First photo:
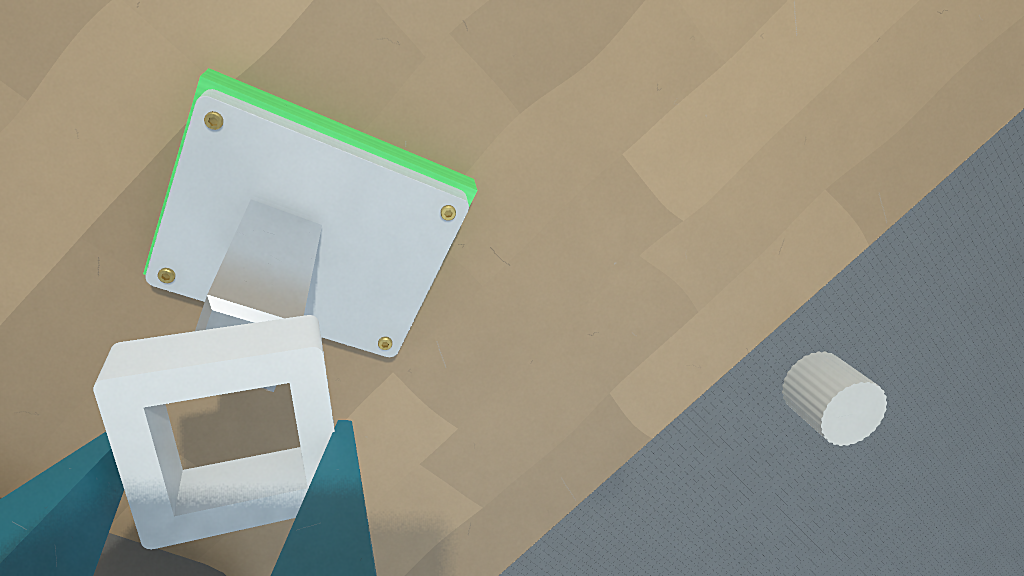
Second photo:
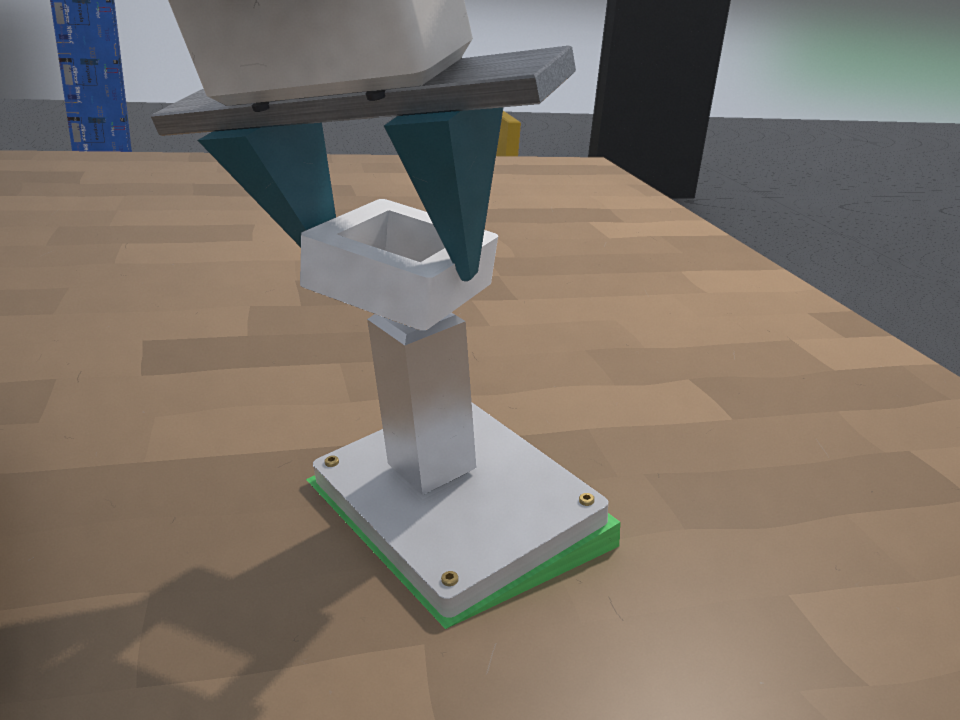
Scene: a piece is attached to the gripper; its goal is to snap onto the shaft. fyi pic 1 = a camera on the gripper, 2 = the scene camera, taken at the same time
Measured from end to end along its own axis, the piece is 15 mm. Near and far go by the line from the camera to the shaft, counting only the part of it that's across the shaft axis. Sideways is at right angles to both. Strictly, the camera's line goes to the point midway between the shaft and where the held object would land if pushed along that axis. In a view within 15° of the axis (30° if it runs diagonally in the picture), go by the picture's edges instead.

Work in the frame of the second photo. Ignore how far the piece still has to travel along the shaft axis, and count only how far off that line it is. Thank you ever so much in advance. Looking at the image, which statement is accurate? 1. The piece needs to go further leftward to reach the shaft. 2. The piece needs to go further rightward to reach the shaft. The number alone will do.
2
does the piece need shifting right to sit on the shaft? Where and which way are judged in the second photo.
yes
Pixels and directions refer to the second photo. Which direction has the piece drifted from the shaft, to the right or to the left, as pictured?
It has drifted to the left.
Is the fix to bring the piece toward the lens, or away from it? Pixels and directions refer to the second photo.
Away from the lens, 5.3 mm.
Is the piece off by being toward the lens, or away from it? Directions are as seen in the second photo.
Toward the lens, 5.3 mm.
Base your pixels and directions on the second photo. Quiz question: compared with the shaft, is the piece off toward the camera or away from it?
Toward it
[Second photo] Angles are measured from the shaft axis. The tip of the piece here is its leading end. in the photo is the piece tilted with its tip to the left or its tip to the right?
left
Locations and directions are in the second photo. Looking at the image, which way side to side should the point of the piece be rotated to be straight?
Right
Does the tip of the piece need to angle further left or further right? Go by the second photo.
Further right
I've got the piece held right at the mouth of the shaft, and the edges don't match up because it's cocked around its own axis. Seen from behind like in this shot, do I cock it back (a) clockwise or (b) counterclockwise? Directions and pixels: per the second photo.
a
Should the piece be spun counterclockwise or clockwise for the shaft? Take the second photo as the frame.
Clockwise
